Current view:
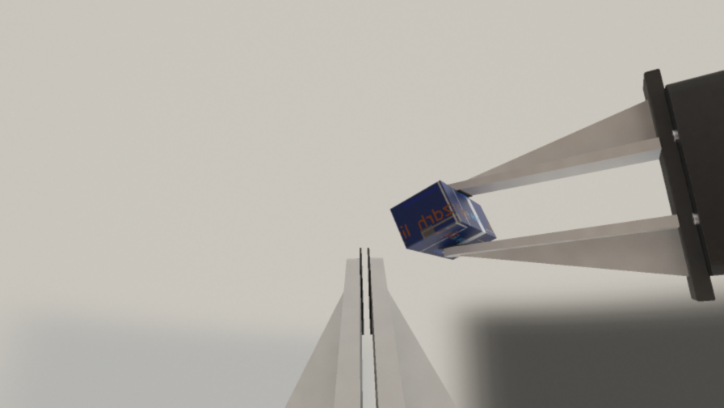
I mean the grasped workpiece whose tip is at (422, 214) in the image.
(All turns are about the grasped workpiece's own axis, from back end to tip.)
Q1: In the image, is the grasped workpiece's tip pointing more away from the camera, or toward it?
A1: Toward
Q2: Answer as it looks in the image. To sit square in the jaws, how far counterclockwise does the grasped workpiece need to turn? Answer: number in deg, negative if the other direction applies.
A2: -18
